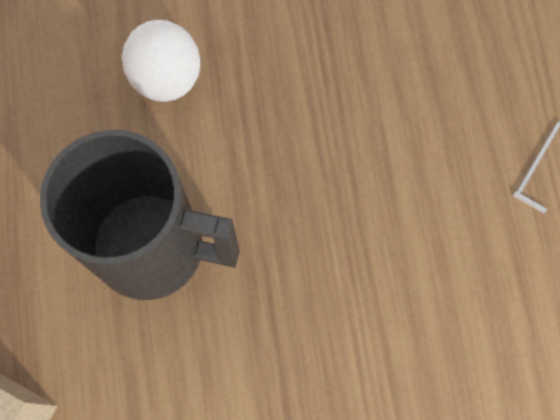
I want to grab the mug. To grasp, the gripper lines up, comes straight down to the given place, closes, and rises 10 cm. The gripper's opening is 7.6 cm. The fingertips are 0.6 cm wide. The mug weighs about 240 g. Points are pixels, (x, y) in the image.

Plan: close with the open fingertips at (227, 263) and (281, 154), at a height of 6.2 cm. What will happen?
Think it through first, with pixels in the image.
Way in: clear.
The fingers overlap it by 2.7 cm from their tips.
They meet a corner or a slope.
That's too steep for friction to hold.
Answer: It slips out as the fingers close.
